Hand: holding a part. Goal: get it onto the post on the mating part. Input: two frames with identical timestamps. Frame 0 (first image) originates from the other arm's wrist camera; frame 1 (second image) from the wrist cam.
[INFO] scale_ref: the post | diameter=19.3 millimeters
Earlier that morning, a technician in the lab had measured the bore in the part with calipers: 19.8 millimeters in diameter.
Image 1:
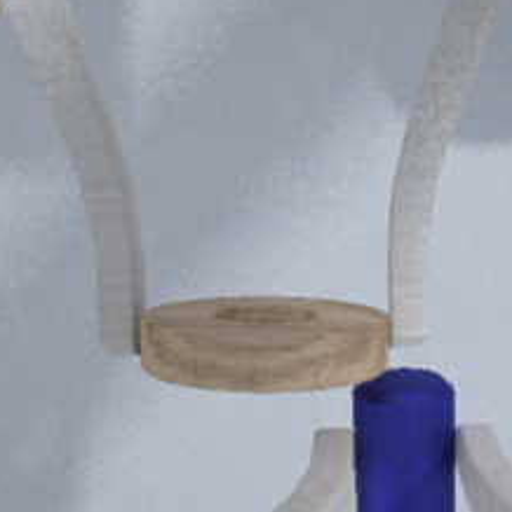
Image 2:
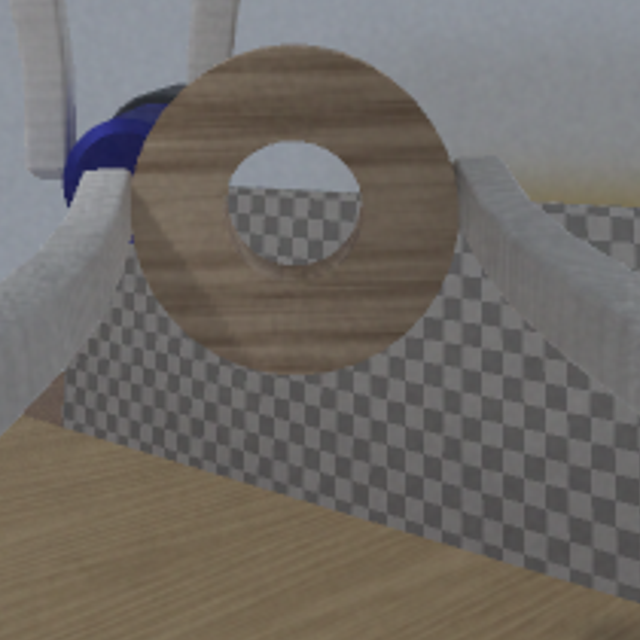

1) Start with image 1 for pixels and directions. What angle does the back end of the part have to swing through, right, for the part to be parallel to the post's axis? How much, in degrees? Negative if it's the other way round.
-3
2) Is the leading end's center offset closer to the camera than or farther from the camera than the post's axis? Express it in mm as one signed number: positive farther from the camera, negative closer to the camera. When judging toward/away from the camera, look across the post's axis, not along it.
4.1
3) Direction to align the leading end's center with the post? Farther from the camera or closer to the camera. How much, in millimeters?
closer, 4.1 mm
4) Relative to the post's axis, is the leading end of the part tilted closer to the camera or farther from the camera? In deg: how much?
closer, 4 degrees
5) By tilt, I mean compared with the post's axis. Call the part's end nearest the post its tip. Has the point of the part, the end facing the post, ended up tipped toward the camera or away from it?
Toward the camera
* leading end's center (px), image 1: x=266, y=362
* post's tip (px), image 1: x=403, y=379
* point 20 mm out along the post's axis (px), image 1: x=400, y=274
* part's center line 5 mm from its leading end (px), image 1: x=266, y=336
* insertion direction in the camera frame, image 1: [0.03, 0.97, 0.22]
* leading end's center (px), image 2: x=293, y=198
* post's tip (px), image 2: x=123, y=182
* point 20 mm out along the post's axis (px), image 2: x=107, y=199
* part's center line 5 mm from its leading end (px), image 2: x=293, y=205
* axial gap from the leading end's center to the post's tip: 3.3 mm
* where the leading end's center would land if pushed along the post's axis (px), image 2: x=293, y=196
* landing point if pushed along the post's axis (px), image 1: x=267, y=378
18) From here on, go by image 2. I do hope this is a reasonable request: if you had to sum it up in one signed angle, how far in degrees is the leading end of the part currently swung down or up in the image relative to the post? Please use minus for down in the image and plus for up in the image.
+4°
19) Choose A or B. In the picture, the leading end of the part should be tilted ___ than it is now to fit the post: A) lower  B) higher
A
